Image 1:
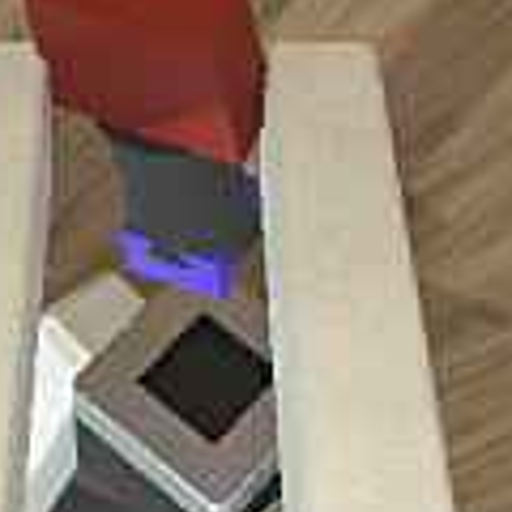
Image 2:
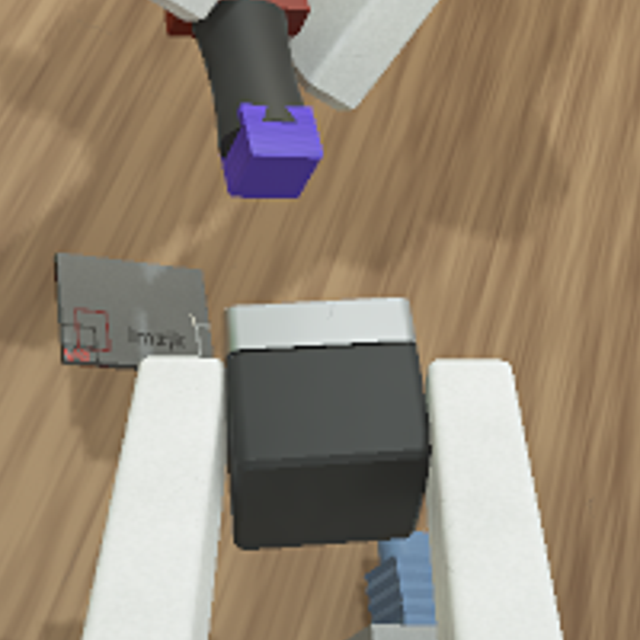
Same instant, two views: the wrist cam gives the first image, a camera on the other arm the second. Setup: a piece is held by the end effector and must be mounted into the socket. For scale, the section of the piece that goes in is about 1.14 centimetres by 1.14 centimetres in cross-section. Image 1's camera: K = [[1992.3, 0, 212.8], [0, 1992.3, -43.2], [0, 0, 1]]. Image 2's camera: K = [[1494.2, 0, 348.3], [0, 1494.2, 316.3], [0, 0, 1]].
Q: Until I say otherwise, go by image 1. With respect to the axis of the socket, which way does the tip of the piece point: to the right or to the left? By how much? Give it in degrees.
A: Right, 8°
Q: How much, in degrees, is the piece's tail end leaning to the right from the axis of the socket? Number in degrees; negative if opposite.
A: -8
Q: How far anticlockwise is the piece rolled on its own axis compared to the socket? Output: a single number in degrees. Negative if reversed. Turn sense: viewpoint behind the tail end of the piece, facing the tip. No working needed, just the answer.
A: 16
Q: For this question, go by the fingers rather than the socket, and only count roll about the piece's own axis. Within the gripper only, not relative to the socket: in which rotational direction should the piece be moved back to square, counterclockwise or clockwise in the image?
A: Counterclockwise
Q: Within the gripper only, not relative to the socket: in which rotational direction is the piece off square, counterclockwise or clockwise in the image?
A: Clockwise
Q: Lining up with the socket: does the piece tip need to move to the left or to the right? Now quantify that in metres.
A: Right, 0.002 m
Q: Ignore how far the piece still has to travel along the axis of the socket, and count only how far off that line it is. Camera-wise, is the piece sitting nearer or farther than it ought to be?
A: farther
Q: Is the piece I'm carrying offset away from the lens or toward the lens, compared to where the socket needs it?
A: It's offset away from the lens.
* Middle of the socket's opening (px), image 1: [208, 376]
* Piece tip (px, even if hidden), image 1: [199, 244]
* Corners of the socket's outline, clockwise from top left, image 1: [203, 312], [279, 372], [214, 443], [137, 380]
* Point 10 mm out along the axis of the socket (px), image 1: [210, 340]
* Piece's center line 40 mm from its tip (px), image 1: [146, 42]
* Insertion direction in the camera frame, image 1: [-0.03, 0.60, 0.80]
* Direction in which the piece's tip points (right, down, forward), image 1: [0.12, 0.60, 0.79]
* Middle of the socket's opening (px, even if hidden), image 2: [312, 350]
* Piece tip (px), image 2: [276, 177]
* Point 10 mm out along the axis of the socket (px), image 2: [305, 291]
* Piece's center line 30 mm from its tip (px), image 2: [239, 21]
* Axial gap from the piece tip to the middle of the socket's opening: 0.031 m
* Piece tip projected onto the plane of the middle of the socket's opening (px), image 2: [295, 351]
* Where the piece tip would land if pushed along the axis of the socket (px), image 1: [194, 364]
